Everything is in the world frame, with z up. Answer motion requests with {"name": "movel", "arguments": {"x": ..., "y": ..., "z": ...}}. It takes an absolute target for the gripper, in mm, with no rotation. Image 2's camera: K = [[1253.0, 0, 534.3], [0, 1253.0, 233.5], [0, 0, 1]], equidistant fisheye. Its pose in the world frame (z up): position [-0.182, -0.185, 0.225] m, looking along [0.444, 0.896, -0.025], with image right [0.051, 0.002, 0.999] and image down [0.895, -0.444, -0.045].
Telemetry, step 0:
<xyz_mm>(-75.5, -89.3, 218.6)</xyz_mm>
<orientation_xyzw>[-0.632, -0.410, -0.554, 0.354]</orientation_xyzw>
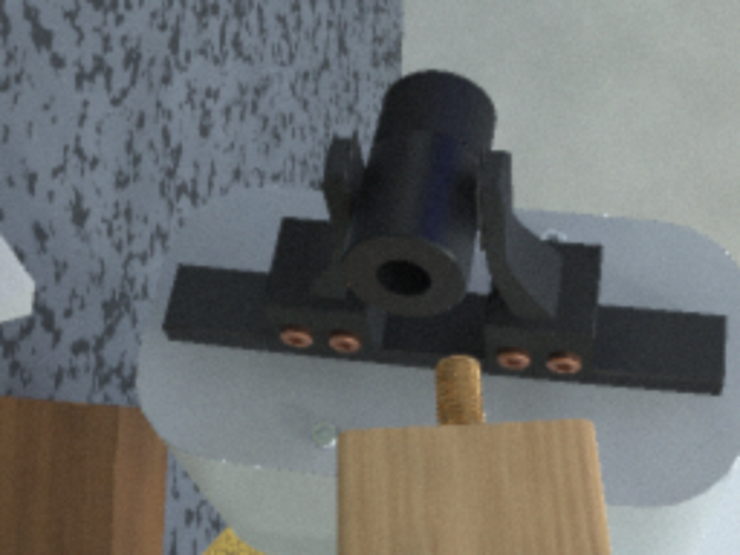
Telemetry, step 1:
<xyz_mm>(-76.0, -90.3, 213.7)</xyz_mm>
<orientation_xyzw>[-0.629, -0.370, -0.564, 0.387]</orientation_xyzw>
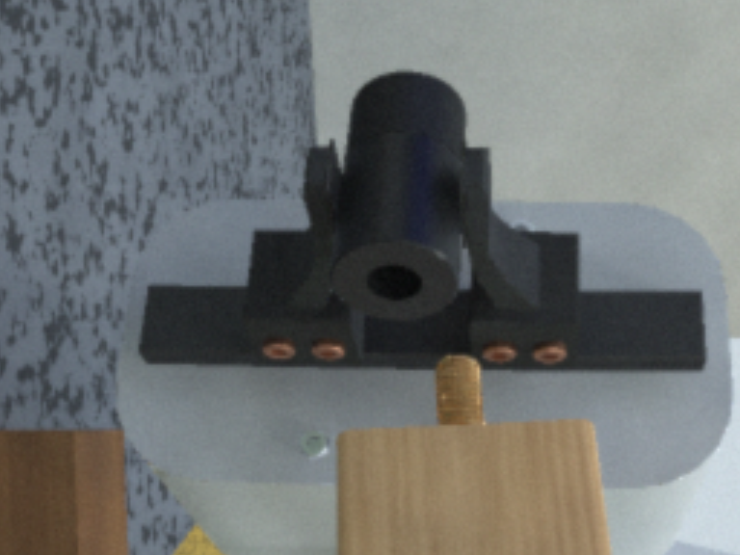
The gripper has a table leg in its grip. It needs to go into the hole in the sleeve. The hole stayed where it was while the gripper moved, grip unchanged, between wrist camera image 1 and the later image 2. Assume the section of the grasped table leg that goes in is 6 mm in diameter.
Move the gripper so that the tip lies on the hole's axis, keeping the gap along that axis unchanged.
{"name": "movel", "arguments": {"x": -80.9, "y": -92.3, "z": 205.6}}

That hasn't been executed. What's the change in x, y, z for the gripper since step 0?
(-0.5, -1.0, -4.9)

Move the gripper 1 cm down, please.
{"name": "movel", "arguments": {"x": -76.0, "y": -90.3, "z": 203.7}}

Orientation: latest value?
[-0.629, -0.370, -0.564, 0.387]
